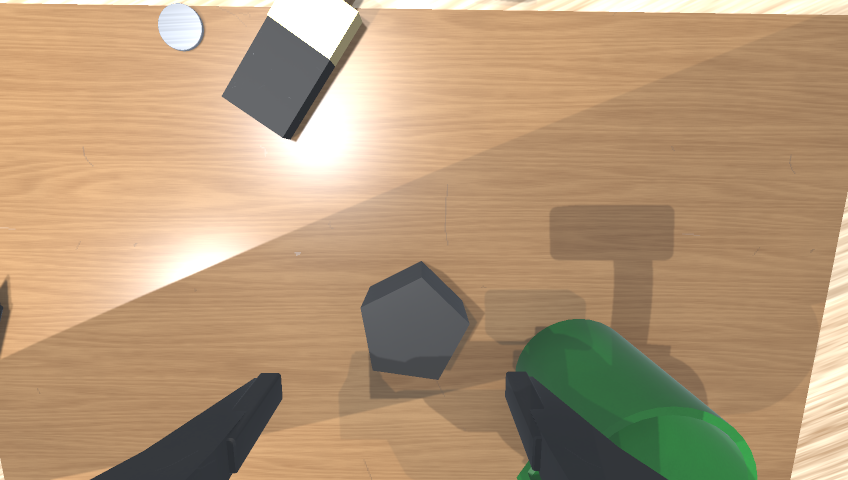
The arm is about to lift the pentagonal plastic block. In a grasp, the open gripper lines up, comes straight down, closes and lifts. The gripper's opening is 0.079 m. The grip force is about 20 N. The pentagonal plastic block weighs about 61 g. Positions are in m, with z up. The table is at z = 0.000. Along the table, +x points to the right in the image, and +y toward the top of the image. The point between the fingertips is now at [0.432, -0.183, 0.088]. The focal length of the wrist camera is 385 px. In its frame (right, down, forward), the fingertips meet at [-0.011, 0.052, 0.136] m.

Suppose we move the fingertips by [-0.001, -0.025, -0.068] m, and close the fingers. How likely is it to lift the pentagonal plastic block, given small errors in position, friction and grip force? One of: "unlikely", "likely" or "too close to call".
too close to call

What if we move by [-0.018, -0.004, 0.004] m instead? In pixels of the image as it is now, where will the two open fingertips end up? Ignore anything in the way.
[226, 404] and [455, 403]

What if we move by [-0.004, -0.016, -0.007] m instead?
[279, 415] and [488, 414]

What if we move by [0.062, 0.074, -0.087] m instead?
[444, 173] and [588, 172]

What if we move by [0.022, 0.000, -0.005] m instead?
[346, 378] and [561, 377]
